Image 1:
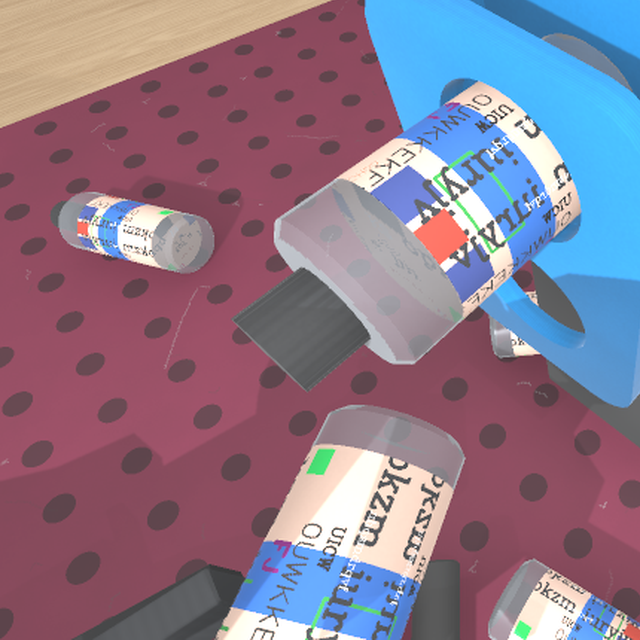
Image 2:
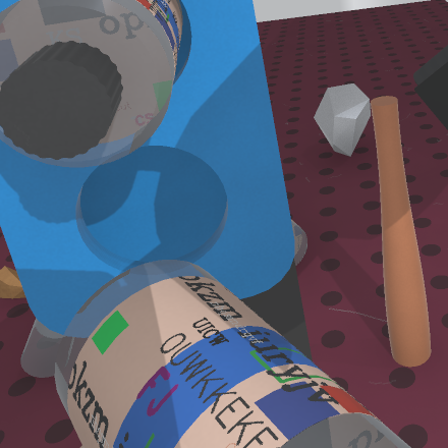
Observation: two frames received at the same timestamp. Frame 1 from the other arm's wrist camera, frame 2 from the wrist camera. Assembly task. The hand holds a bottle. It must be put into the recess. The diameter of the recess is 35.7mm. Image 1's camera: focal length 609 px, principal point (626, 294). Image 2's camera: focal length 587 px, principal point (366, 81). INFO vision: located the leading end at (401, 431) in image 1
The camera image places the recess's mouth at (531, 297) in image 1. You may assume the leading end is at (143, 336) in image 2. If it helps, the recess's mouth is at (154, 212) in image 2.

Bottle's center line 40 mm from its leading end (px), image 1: (314, 634)
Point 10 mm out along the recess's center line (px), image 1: (502, 323)
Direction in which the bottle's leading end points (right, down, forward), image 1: [0.20, -0.81, 0.55]
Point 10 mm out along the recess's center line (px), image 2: (151, 233)
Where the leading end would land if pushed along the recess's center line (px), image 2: (159, 218)
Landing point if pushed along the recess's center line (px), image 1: (534, 303)

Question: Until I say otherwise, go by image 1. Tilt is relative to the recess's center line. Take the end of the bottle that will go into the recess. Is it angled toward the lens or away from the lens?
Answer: Away from the lens

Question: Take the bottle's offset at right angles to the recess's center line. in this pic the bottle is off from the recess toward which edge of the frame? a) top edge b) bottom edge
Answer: b

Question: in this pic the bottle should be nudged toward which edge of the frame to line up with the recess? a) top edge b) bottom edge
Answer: a

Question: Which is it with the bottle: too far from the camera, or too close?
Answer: Too far from the camera, 1.4 mm.
